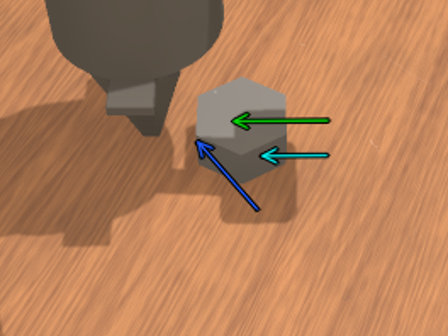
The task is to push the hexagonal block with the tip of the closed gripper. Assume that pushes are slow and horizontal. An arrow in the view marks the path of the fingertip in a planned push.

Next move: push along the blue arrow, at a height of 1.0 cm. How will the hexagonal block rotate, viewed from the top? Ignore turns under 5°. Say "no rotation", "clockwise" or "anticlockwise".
clockwise
